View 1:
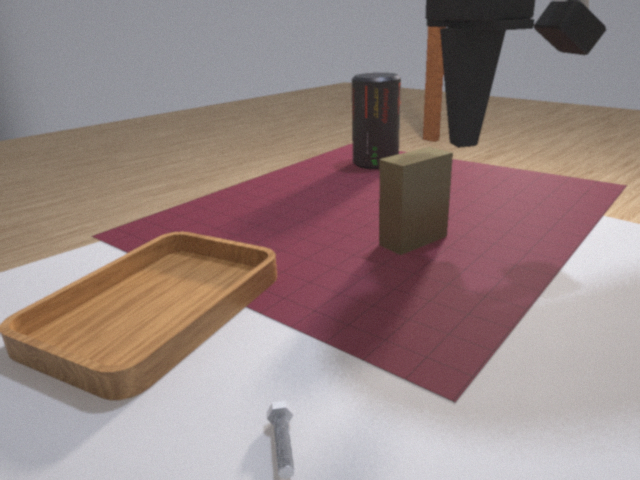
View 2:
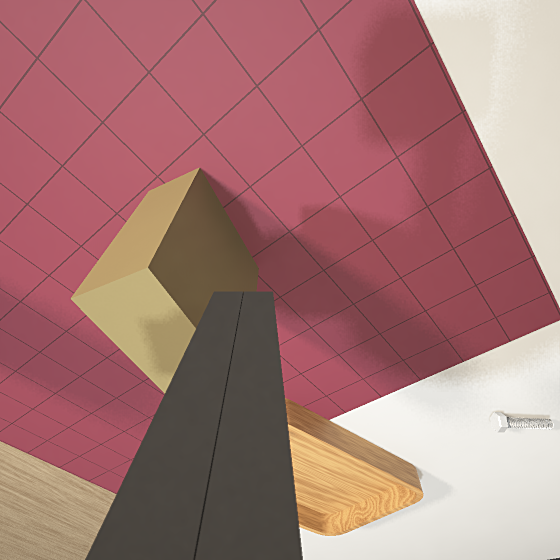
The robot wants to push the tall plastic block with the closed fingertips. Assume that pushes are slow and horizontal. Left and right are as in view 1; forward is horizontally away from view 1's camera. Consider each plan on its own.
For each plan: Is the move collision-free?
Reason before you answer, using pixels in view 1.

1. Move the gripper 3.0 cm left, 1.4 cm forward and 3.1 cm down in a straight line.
Path of the gripper's tip: (463, 145) to (422, 177)
Height above the table: 9.7 cm to 6.6 cm
After 2.3 cm, a finger hits the tall plastic block at (428, 158).
Answer: No.

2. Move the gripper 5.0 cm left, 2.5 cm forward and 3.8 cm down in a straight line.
Path of the gripper's tip: (463, 145) to (398, 182)
Height above the table: 9.7 cm to 5.9 cm
After 2.5 cm, a finger hits the tall plastic block at (433, 158).
Answer: No.
